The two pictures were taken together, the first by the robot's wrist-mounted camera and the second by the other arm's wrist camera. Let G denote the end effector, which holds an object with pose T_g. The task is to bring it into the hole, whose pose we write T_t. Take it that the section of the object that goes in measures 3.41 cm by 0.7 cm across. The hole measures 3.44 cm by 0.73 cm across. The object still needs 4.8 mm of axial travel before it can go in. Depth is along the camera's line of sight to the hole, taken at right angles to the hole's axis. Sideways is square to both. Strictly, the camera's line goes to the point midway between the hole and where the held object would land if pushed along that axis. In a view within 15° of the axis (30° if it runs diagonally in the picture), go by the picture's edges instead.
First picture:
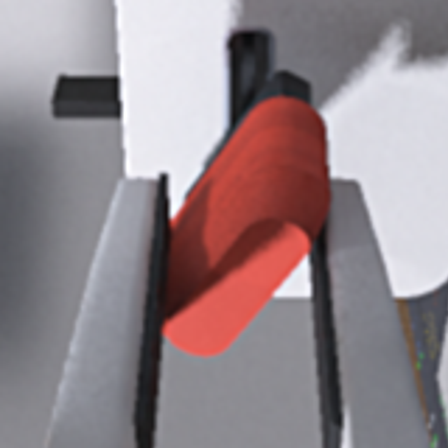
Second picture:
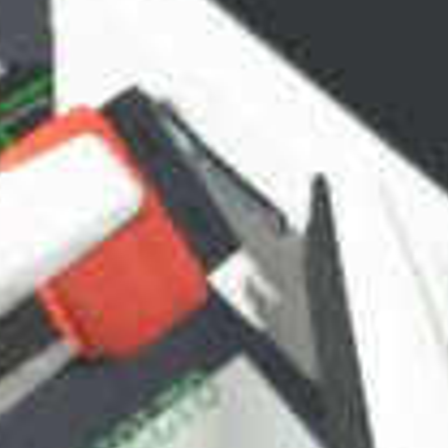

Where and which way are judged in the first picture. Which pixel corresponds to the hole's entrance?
(248, 116)
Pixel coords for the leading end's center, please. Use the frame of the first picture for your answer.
(245, 144)
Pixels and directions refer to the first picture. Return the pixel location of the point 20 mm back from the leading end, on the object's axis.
(239, 227)
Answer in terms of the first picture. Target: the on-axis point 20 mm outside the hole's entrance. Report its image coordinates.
(249, 190)
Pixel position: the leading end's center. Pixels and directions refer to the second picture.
(183, 167)
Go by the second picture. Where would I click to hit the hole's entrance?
(212, 161)
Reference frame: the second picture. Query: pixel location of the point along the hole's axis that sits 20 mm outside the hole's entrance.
(130, 230)
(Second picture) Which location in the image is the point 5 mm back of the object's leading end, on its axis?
(162, 182)
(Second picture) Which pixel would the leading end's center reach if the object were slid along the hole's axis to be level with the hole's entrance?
(202, 151)
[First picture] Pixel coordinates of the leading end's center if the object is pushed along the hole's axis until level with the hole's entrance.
(245, 127)
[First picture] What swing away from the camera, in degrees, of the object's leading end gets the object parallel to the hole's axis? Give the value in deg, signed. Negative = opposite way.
2
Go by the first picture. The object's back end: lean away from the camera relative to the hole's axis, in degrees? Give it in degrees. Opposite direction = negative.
2
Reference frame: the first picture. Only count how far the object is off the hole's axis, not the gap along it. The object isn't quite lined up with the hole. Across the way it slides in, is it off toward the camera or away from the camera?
away
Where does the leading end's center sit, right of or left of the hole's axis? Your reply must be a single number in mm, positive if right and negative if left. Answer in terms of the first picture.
-0.6
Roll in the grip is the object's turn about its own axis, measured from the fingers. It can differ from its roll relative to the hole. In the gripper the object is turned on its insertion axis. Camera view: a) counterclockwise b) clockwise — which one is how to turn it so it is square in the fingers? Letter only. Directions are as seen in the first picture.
a
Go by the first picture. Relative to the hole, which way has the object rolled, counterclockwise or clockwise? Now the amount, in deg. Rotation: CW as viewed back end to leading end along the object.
clockwise, 30°
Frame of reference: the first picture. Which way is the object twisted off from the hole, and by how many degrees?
Clockwise, 30°
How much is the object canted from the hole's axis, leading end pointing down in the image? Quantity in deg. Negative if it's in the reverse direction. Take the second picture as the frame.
3
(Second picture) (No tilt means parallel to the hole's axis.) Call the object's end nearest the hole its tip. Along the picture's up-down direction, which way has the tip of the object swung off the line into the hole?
Downward
